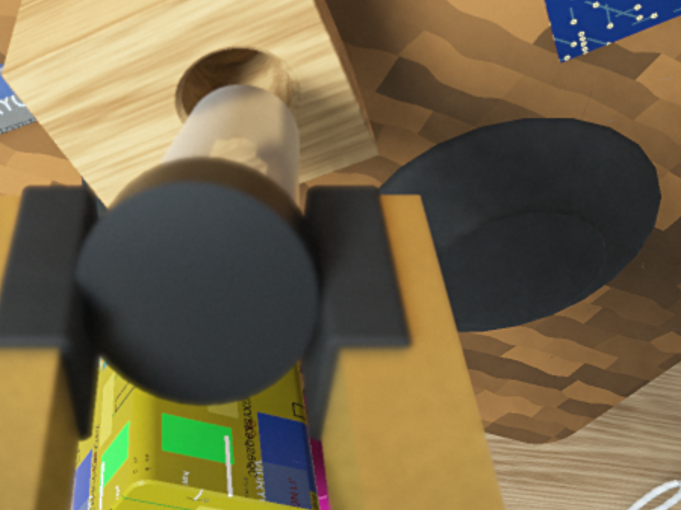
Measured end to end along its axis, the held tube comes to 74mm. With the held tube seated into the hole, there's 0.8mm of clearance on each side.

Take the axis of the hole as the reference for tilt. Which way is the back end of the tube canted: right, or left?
It's canted left.

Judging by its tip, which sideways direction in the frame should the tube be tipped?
Left

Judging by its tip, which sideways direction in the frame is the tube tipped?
Right

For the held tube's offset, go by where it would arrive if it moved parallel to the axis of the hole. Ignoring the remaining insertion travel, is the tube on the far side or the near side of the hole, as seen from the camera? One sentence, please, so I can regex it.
It is on the near side.

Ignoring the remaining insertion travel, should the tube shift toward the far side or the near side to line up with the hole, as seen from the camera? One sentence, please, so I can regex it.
It should shift toward the far side.

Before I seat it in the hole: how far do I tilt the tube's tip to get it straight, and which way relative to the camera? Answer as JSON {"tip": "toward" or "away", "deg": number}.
{"tip": "toward", "deg": 26}

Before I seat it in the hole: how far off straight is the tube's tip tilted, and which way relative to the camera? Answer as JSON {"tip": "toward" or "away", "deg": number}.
{"tip": "away", "deg": 26}

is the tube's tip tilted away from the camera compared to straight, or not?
yes
